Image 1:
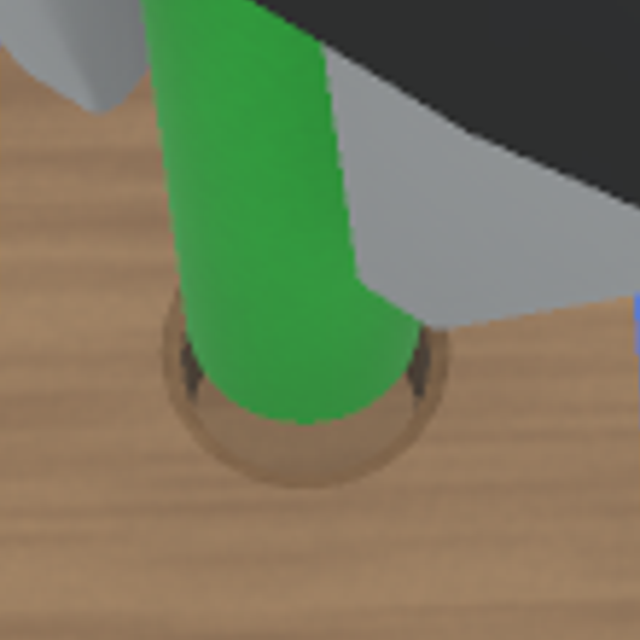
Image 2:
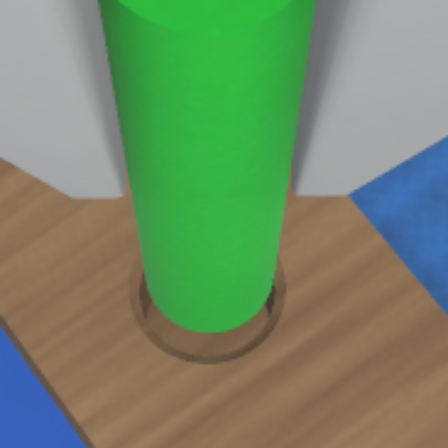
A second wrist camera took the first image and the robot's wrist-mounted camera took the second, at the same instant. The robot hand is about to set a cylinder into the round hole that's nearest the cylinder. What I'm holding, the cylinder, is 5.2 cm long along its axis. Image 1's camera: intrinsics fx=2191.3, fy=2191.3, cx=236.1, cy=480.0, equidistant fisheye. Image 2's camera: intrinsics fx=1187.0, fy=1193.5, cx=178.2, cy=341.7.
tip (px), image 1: [303, 310]
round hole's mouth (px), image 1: [305, 349]
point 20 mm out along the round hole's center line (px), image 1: [307, 199]
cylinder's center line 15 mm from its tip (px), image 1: [304, 192]
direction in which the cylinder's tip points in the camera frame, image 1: [0.03, 0.27, 0.96]
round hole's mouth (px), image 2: [207, 287]
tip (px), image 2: [209, 270]
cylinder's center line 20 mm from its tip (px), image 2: [208, 182]
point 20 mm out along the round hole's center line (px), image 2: [206, 208]
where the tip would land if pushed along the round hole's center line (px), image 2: [209, 288]
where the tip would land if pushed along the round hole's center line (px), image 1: [303, 345]
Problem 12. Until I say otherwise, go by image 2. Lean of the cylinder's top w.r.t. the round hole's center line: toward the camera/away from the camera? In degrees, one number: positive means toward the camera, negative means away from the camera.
0
